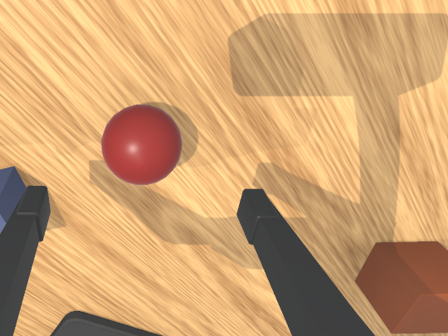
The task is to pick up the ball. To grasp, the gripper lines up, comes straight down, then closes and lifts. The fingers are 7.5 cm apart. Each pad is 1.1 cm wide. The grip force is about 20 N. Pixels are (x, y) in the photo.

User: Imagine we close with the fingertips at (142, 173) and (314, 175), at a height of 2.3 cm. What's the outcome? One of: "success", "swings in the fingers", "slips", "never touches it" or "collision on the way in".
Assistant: collision on the way in
